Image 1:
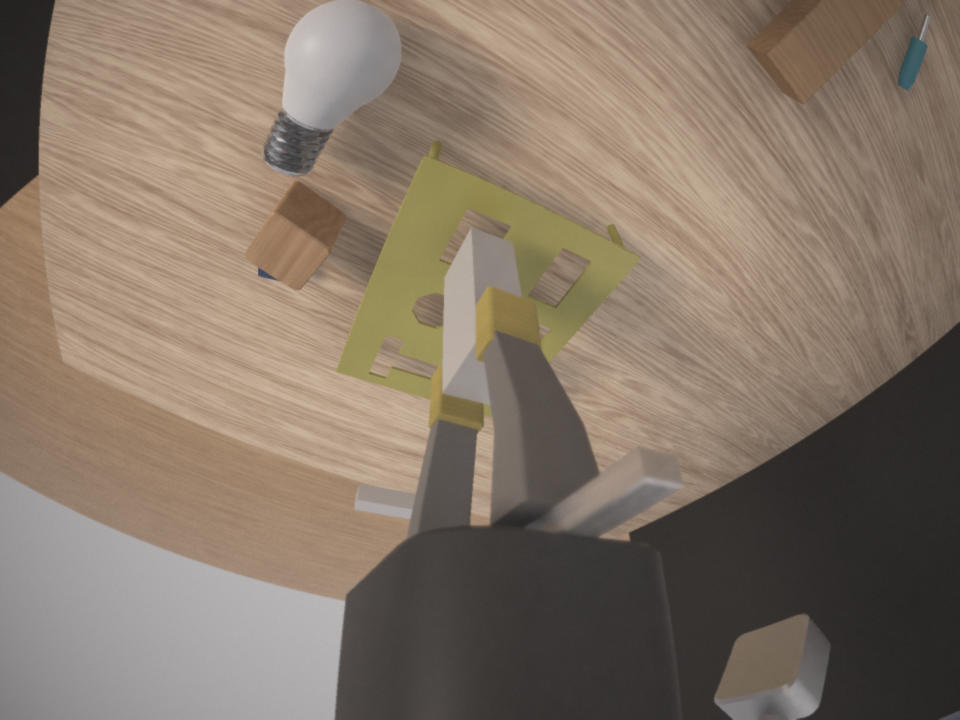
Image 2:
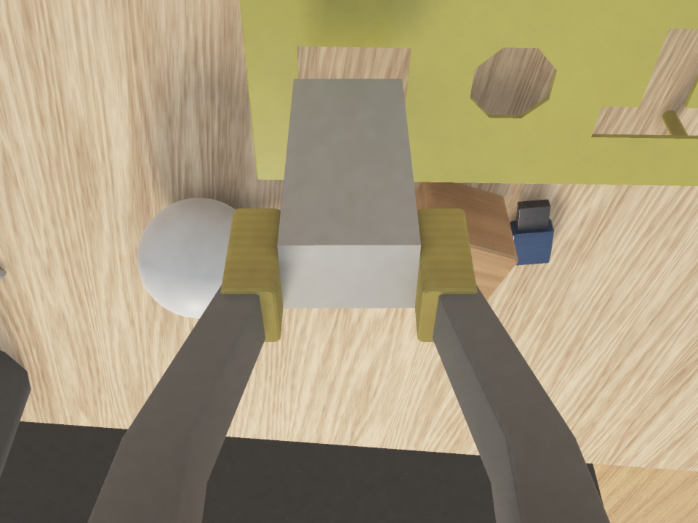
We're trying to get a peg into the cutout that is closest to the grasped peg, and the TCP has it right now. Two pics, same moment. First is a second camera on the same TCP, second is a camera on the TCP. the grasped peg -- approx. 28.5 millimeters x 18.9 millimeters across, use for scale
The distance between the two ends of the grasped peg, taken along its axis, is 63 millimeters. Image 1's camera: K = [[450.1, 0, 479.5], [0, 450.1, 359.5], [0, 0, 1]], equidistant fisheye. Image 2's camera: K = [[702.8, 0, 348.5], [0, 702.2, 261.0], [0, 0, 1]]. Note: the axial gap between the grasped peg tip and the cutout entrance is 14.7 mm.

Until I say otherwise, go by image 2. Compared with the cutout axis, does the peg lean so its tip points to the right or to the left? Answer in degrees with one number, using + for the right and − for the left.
0
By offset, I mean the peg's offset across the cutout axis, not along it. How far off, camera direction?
0.6 mm too close to the camera.
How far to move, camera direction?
0.6 mm away from the camera.
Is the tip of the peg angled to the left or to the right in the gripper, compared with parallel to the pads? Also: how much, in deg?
0°
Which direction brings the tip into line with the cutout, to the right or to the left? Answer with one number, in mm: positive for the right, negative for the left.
1.5
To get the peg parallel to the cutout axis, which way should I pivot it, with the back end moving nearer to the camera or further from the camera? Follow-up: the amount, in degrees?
2° further
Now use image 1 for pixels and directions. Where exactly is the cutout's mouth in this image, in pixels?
(474, 243)
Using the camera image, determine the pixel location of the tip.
(477, 260)
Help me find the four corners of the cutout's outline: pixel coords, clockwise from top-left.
(468, 207), (512, 226), (481, 276), (439, 260)
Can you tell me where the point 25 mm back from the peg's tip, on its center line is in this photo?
(480, 298)
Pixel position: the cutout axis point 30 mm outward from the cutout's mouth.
(474, 284)
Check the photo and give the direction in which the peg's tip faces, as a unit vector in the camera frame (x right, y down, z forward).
[-0.04, -0.75, 0.65]
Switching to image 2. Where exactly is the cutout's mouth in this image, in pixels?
(353, 81)
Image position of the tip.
(348, 109)
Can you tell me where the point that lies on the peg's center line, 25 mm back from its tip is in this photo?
(348, 165)
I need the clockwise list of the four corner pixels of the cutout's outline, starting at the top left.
(297, 46), (411, 48), (404, 114), (299, 112)
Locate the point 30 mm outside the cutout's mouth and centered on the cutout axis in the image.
(353, 146)
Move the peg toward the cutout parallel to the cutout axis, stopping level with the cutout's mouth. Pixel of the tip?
(348, 79)
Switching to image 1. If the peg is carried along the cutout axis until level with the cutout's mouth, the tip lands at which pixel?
(477, 241)
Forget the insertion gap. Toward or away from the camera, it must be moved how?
Away from the camera
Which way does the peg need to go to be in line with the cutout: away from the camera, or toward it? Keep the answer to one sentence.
It needs to go away from the camera.
